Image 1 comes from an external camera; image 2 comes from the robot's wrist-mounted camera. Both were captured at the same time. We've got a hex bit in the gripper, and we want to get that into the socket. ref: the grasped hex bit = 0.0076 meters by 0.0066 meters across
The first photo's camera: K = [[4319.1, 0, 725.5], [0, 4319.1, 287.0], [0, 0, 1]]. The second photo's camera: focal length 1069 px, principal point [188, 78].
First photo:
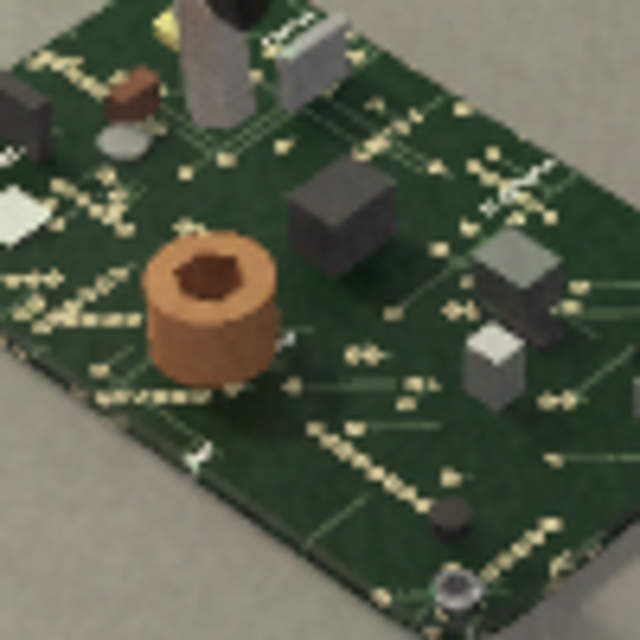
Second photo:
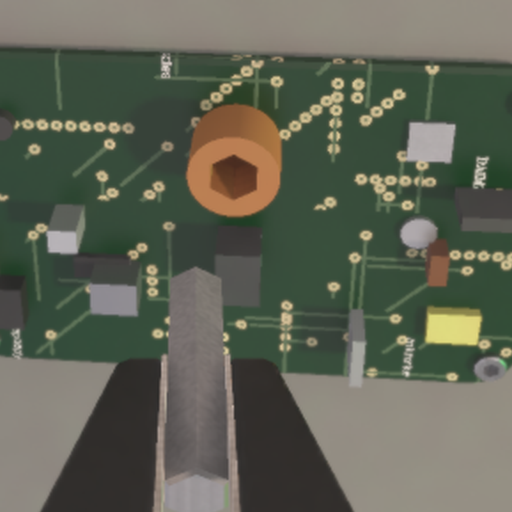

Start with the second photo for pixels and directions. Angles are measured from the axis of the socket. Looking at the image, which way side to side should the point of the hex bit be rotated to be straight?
Right
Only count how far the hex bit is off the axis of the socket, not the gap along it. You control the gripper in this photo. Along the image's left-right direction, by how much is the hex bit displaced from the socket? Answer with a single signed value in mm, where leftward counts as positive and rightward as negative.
+3.6 mm
